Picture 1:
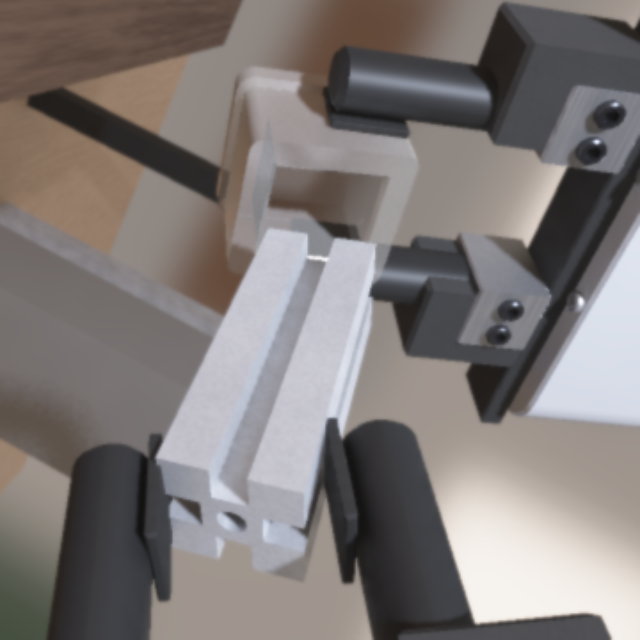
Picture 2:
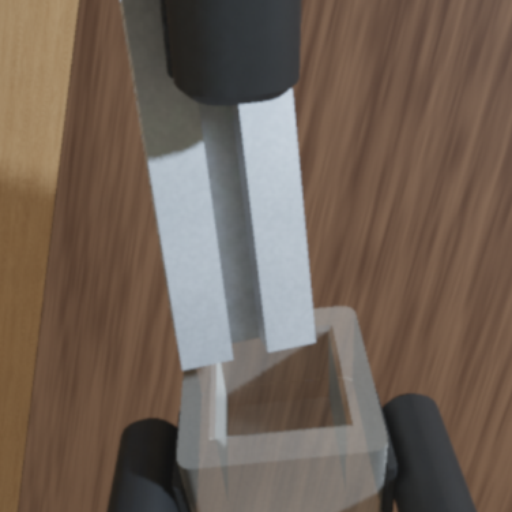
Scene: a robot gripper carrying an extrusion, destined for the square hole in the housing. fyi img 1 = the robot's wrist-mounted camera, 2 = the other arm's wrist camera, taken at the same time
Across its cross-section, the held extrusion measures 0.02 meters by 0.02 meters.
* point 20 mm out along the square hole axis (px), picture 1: (334, 286)
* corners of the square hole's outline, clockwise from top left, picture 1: (277, 168), (384, 179), (357, 263), (257, 254)
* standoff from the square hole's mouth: 11.7 mm
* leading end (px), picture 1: (320, 278)
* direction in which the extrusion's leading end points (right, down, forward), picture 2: [0.10, 0.96, 0.27]
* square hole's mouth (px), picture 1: (319, 218)
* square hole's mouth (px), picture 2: (276, 376)
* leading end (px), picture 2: (238, 330)
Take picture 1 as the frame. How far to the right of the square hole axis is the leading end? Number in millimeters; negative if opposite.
-2.2
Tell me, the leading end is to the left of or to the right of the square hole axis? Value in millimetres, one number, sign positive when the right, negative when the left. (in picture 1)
-2.2
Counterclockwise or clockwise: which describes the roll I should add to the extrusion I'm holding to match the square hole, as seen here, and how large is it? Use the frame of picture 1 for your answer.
Clockwise, 12°.
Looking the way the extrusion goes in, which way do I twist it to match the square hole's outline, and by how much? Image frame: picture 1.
Clockwise, 12°
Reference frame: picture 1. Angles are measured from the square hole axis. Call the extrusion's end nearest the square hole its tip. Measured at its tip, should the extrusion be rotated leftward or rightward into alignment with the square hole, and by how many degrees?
Leftward, 20°
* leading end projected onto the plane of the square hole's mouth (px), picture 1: (312, 239)
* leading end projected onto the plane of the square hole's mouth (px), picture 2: (244, 378)
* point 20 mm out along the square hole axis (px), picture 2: (268, 289)
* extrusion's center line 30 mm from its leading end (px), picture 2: (213, 143)
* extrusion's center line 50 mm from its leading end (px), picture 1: (239, 500)
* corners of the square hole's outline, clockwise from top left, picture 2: (216, 338), (328, 328), (346, 421), (214, 434)
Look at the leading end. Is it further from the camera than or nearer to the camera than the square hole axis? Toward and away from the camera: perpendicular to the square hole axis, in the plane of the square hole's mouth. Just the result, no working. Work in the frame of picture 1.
further
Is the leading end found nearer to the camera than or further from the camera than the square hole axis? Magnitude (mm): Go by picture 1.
further, 5.1 mm
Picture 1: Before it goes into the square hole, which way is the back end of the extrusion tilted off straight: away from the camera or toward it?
The back end is tilted 6° toward the camera.
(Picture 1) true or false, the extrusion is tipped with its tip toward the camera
false
